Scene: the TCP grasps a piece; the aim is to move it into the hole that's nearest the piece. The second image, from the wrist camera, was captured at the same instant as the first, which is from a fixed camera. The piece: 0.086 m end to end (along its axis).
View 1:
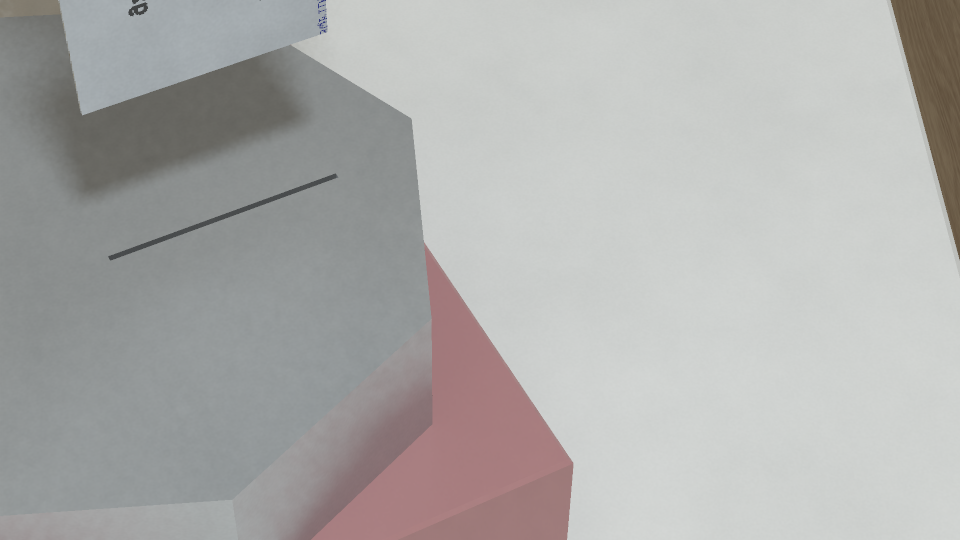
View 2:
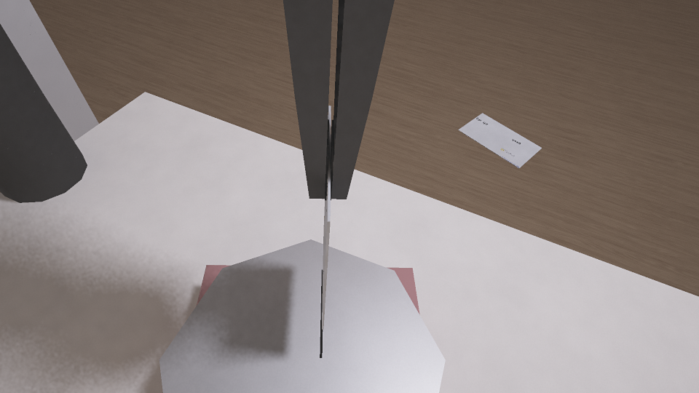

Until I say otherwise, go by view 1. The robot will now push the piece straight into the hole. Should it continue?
Yes. It's lined up and straight, so push it straight in.
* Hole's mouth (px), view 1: (225, 216)
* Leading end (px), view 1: (206, 72)
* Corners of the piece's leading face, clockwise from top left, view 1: (87, 111), (319, 32), (321, 34), (88, 113)
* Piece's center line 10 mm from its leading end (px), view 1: (202, 35)
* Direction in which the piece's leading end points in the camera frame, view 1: [-0.01, 0.65, 0.76]
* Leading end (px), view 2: (323, 276)
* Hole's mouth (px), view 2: (321, 310)
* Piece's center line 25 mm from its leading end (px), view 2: (324, 250)
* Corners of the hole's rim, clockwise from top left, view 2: (321, 270), (323, 271), (322, 356), (319, 356)
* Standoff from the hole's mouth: 44 mm
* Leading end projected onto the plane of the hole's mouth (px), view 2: (321, 310)
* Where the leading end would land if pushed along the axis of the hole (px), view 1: (225, 216)
